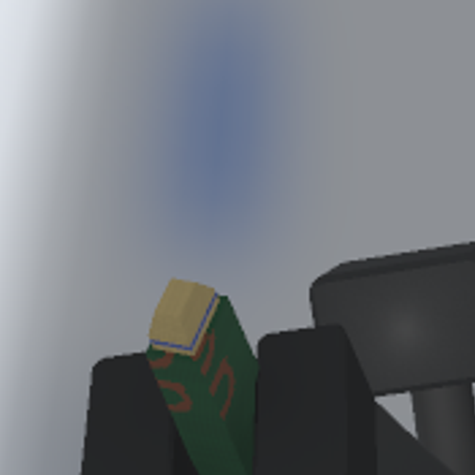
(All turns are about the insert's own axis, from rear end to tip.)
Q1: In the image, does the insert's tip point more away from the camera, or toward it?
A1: Toward
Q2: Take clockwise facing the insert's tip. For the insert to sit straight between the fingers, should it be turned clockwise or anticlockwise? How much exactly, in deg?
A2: Anticlockwise, 19°
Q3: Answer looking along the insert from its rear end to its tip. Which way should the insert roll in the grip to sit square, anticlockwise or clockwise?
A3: Clockwise
